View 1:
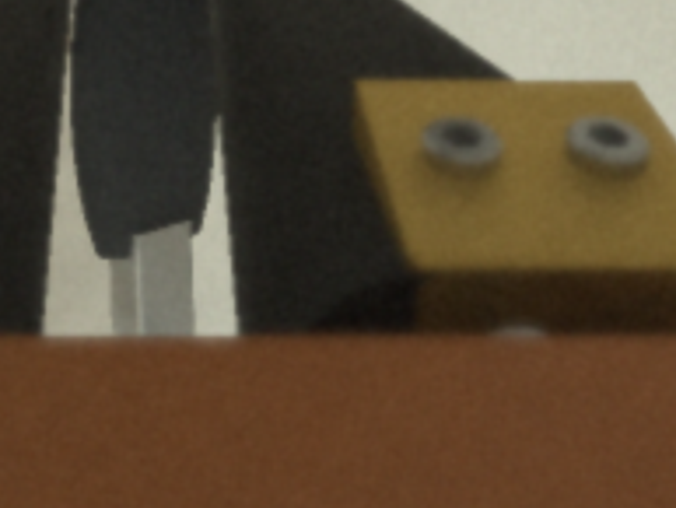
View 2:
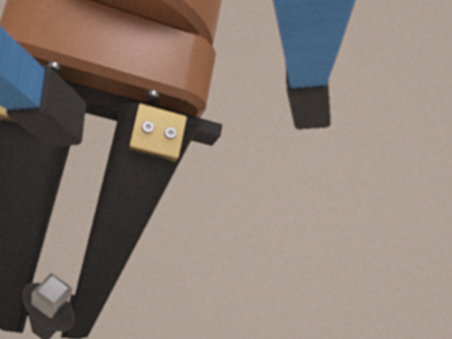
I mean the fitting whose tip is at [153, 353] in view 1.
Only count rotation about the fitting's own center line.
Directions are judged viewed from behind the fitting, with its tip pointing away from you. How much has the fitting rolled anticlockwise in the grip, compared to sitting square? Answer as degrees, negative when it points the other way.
+28
